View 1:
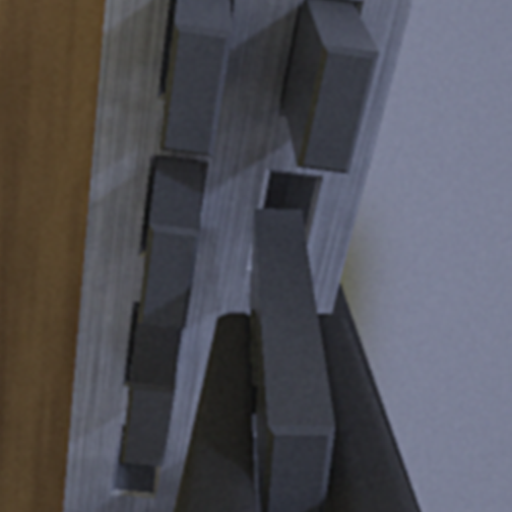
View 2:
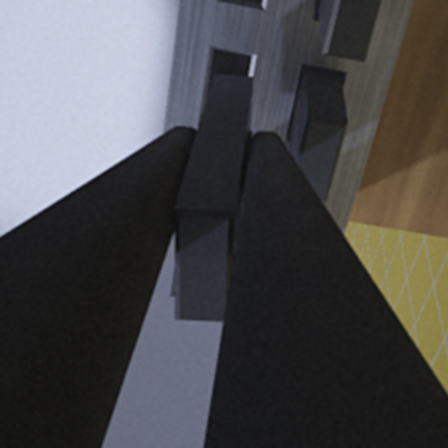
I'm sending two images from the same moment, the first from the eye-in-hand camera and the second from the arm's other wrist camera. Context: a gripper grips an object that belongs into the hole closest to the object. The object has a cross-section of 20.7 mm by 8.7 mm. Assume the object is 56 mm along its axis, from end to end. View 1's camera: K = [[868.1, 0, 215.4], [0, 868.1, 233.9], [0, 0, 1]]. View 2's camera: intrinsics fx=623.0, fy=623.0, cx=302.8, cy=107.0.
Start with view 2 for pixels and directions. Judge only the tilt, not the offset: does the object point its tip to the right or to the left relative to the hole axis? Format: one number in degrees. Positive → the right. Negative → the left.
0

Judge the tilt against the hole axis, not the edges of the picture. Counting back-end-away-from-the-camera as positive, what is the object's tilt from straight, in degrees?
-3 degrees

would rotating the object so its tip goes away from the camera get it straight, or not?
no

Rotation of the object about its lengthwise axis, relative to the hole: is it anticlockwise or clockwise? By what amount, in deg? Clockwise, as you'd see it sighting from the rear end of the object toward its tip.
anticlockwise, 7°

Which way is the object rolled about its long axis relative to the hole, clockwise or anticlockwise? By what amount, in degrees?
anticlockwise, 7°

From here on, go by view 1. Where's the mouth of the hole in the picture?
(283, 224)

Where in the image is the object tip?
(274, 253)

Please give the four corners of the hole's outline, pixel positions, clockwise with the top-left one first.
(270, 173), (317, 179), (296, 271), (251, 266)

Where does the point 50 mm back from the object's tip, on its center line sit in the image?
(293, 452)

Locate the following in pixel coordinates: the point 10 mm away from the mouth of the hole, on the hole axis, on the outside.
(288, 249)

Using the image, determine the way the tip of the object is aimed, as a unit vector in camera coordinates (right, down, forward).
[0.00, -0.54, 0.84]

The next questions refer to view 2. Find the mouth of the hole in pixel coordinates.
(226, 93)

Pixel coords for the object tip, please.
(232, 115)

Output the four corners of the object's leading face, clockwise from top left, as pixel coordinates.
(218, 76), (249, 78), (246, 152), (216, 150)

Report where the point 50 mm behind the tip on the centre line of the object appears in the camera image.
(207, 247)

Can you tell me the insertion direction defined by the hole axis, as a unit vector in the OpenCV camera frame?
[-0.01, -0.44, 0.90]

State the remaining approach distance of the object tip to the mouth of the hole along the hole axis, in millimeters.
12 mm

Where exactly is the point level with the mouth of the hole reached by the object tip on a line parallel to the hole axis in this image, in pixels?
(237, 94)

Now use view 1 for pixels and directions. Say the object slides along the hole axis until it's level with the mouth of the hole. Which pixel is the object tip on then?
(270, 223)

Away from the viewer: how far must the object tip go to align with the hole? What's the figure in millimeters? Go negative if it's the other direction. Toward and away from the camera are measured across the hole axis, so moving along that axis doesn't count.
1

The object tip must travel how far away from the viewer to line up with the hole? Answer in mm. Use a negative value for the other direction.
1
